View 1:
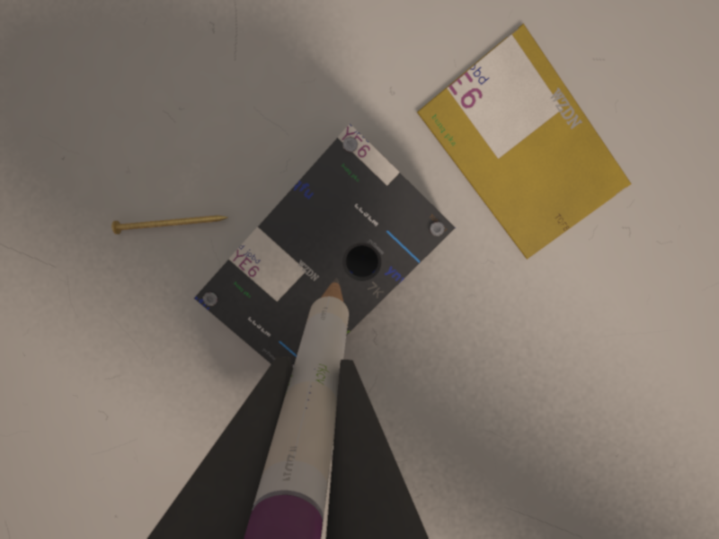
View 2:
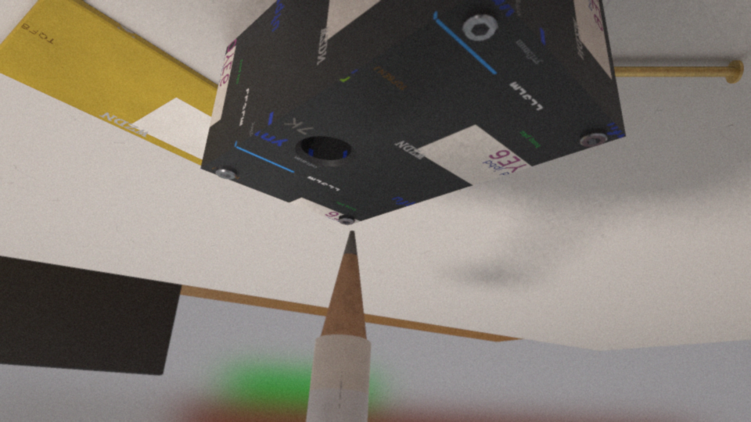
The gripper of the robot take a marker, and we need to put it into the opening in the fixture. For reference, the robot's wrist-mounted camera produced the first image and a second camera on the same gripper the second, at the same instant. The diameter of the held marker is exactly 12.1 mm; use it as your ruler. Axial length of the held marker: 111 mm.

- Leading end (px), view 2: (352, 231)
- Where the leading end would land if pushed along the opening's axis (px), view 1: (340, 265)

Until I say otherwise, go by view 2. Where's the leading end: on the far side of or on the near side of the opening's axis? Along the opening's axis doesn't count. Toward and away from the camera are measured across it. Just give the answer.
Near side

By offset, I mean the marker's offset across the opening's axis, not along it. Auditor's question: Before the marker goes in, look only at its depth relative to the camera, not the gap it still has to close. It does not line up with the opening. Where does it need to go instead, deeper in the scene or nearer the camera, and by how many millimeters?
Deeper in the scene, 2.0 mm
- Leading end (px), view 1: (336, 279)

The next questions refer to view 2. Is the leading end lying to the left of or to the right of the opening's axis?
Right

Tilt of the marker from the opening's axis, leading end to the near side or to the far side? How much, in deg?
Far side, 7.8 degrees
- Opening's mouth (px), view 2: (325, 152)
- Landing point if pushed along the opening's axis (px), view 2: (358, 151)
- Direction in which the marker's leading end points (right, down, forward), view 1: [0.04, -0.38, 0.93]
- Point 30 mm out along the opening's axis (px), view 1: (359, 282)
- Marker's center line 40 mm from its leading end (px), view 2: (338, 406)
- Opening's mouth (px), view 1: (361, 262)
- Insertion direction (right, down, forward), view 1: [0.04, -0.25, 0.97]
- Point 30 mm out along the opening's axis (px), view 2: (314, 261)
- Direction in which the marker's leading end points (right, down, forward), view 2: [0.05, -0.86, 0.50]
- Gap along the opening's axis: 22.3 mm
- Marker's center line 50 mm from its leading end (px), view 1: (321, 353)

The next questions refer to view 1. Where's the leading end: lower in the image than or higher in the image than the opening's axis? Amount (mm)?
Lower, 1.4 mm

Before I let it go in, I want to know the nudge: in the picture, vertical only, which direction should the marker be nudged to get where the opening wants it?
Up
